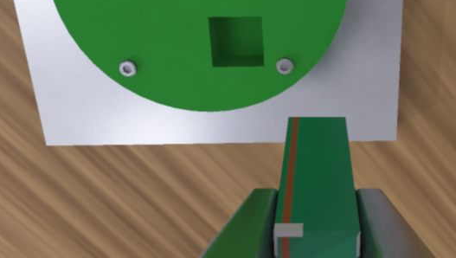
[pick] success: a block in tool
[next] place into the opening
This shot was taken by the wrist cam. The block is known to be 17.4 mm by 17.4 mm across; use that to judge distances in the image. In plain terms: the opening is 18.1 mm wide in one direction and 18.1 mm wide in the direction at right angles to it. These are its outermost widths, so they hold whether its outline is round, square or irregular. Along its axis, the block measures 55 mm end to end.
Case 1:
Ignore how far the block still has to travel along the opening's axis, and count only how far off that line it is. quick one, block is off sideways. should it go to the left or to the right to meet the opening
to the left
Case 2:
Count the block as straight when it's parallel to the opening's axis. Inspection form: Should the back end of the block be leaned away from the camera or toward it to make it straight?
The back end should be leaned 2.0° away from the camera.
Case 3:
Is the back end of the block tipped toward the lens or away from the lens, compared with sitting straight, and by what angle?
Toward the lens, 2.0°
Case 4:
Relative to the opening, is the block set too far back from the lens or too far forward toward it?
Too far back from the lens, 18.5 mm.
